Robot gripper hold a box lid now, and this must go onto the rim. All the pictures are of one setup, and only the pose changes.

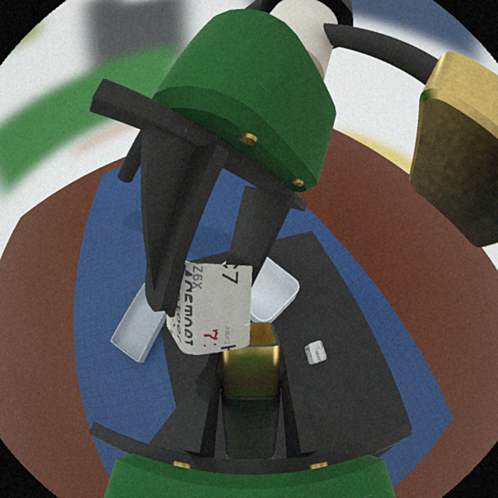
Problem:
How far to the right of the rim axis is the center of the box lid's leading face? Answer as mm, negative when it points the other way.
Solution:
-21.4
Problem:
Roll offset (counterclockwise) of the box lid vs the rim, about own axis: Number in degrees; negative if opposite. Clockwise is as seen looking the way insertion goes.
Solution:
33
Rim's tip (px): (251, 332)
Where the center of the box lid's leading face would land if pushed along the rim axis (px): (203, 336)

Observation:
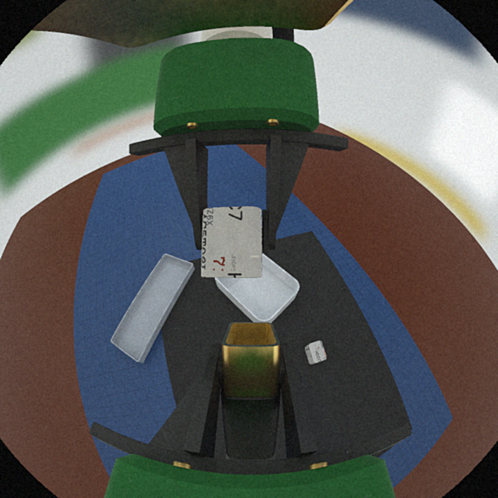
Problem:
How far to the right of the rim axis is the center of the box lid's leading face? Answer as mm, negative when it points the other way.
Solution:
-7.4
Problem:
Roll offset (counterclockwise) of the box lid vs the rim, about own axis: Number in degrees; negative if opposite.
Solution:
-4
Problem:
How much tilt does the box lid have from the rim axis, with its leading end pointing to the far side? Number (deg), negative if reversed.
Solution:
0
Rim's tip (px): (251, 332)
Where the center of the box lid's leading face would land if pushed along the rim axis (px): (235, 324)

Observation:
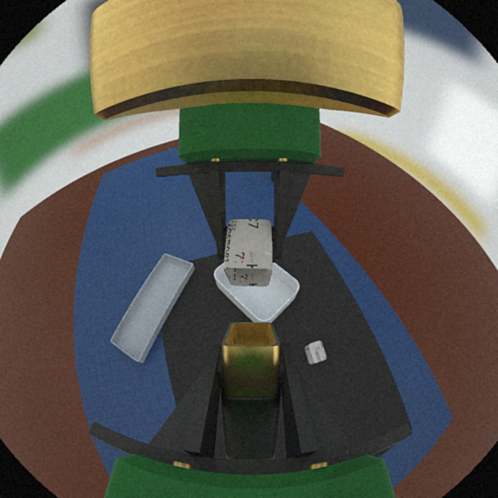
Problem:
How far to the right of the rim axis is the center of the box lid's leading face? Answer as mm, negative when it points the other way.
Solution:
-1.3
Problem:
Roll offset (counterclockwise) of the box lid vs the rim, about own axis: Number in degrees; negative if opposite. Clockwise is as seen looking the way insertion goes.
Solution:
-2
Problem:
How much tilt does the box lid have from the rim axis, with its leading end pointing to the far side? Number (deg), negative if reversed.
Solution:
-19
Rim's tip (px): (251, 332)
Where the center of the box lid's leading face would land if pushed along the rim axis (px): (248, 316)

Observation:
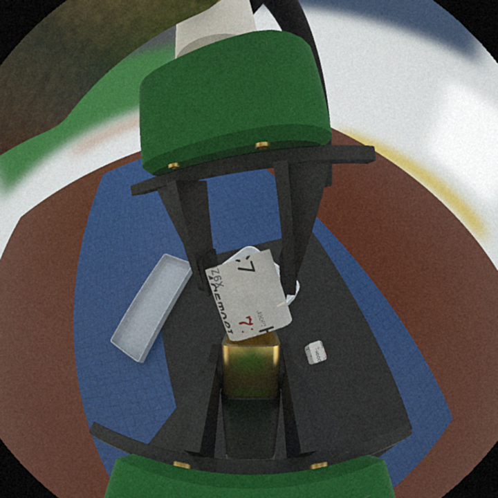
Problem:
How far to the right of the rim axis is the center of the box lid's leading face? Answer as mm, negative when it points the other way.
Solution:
3.8
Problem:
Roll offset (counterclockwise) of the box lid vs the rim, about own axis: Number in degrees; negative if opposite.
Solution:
0
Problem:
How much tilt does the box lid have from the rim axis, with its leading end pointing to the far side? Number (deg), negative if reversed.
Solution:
3
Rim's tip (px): (251, 332)
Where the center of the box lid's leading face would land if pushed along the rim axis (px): (259, 329)

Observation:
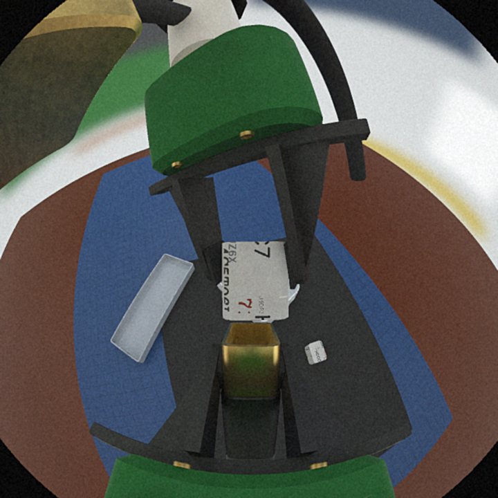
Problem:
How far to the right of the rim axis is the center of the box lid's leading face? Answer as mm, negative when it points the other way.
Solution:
1.6
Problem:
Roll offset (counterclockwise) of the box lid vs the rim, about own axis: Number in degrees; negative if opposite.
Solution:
1
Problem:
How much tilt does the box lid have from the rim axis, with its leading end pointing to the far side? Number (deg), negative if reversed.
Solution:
0
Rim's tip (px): (251, 332)
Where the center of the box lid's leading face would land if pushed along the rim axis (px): (254, 328)

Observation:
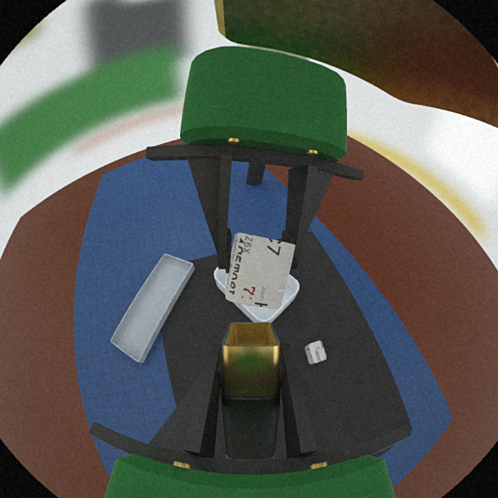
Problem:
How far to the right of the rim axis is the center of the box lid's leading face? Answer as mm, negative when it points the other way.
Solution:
-0.7
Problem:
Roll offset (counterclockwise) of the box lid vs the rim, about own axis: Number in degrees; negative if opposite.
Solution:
9
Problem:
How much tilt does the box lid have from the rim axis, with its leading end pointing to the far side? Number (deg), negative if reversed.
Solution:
8
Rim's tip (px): (251, 332)
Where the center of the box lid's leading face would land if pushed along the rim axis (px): (249, 322)

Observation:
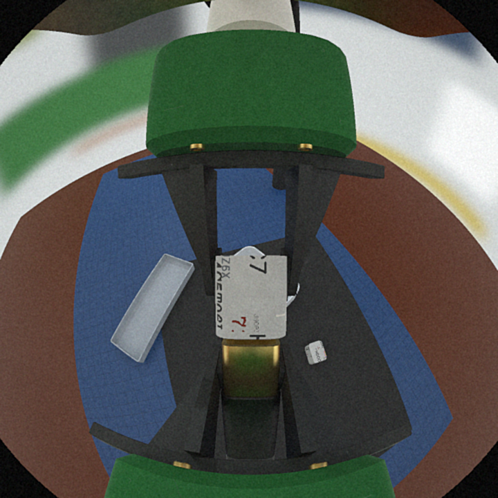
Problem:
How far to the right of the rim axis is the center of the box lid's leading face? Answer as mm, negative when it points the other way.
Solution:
0.0
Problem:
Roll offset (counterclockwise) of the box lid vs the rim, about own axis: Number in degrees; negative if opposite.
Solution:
0
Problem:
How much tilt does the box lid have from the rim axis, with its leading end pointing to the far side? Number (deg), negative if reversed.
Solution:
0
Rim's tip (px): (251, 332)
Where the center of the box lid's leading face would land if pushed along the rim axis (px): (251, 332)

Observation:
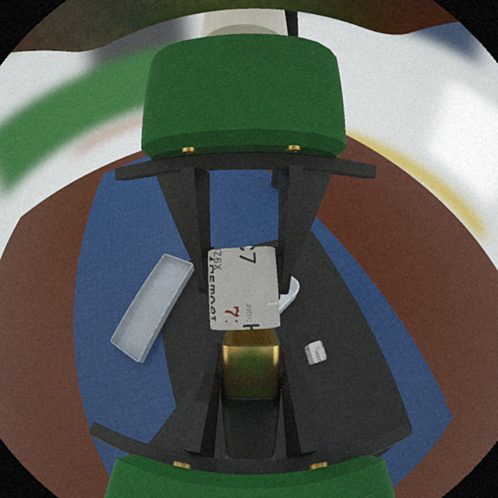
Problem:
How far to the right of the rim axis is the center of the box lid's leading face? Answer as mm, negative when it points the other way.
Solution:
-2.2
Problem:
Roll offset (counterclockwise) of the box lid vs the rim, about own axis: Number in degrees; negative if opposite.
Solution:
0
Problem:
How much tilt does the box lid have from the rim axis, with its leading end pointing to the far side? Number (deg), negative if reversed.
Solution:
-8
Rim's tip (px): (251, 332)
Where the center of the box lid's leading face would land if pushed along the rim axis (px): (246, 332)
